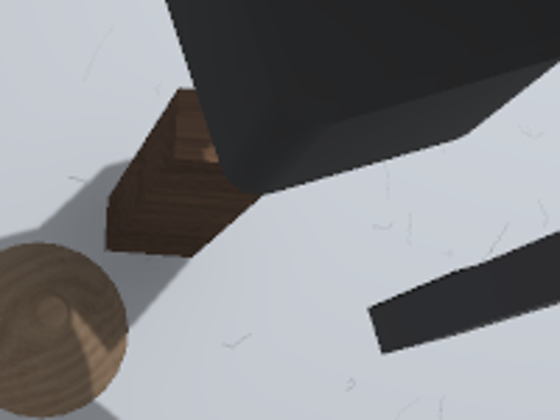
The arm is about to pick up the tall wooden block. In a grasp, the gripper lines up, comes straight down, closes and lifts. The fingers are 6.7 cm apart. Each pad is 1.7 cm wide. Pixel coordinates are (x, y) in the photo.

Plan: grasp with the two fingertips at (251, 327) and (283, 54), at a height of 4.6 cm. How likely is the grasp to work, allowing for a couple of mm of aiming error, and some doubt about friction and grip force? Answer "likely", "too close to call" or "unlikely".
likely
